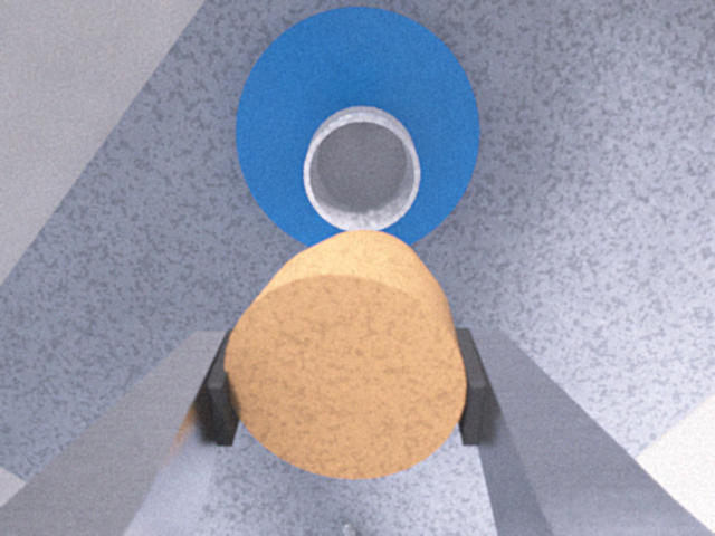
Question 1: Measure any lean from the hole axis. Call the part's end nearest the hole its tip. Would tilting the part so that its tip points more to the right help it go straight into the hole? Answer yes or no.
no
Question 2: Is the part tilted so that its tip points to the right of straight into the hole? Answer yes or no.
yes
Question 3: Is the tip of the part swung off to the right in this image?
Yes.
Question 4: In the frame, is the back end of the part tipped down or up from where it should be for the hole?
down
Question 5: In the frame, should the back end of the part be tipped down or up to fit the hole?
up
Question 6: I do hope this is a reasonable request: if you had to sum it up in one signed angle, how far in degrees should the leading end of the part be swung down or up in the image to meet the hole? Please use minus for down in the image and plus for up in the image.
-5°
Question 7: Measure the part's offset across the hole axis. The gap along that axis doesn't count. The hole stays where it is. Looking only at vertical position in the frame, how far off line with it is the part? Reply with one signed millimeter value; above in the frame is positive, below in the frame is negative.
-12 mm
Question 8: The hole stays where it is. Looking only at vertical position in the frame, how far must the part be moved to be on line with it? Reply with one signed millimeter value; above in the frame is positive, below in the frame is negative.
+12 mm
